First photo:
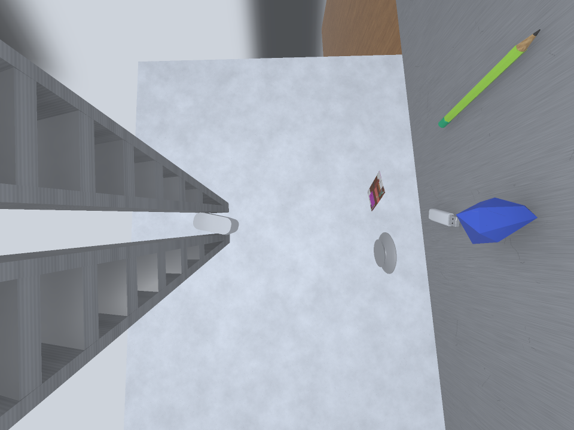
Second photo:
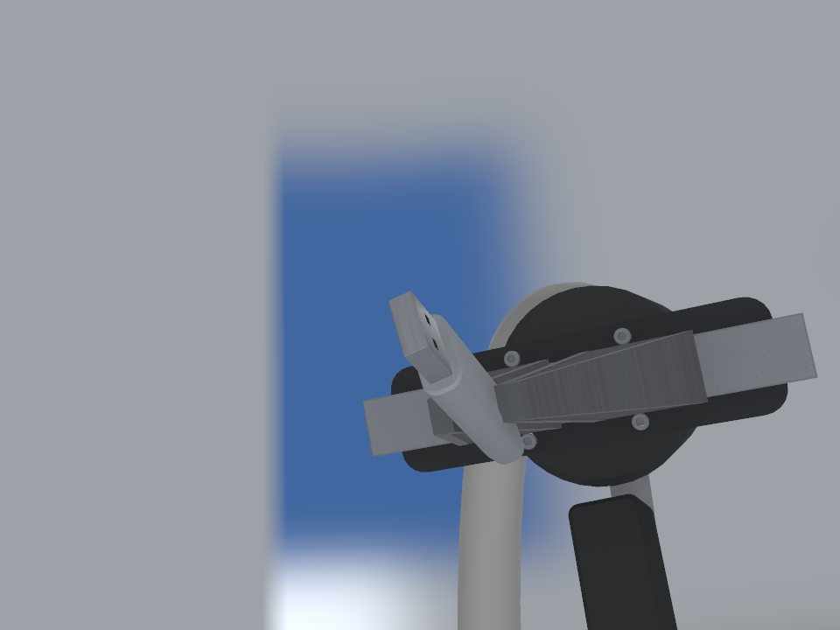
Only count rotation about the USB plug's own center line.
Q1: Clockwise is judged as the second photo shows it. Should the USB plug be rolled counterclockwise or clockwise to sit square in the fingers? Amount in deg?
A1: Clockwise, 14°
